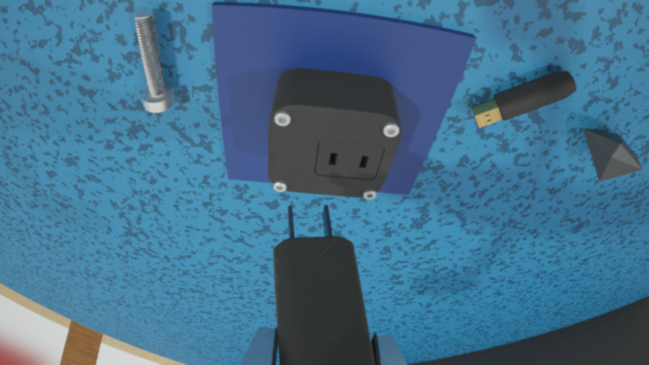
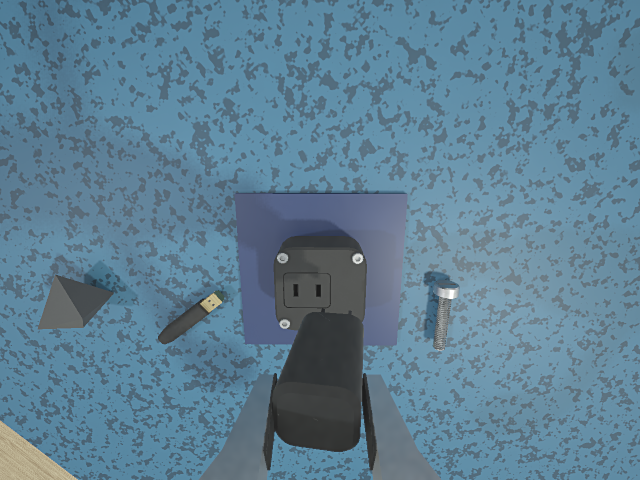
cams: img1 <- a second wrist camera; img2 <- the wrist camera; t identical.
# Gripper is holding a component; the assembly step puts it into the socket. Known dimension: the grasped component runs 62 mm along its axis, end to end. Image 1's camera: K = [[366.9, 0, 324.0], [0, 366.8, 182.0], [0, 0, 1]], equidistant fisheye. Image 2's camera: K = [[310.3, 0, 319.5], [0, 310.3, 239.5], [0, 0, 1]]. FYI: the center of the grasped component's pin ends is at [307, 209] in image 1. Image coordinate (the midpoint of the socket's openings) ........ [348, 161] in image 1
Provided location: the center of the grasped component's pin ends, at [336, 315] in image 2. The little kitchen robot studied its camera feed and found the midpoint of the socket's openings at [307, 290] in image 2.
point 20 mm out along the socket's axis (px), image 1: [349, 200]
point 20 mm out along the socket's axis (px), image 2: [304, 307]
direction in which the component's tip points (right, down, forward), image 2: [0.15, -0.26, 0.95]
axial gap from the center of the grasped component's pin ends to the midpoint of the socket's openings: 26.3 mm
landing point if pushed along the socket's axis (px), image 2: [334, 292]
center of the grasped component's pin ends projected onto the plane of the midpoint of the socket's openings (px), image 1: [310, 156]
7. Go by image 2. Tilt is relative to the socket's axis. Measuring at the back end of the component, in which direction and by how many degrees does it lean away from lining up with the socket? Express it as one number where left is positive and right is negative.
+8°
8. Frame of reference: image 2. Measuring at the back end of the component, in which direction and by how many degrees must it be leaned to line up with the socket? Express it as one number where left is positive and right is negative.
-8°
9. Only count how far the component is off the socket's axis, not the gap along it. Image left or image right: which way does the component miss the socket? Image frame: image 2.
Image right
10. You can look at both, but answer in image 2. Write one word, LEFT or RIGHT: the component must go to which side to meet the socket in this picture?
LEFT
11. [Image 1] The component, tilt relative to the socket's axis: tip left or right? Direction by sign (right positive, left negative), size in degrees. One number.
-8
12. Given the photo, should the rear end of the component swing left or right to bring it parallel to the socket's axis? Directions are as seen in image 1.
left
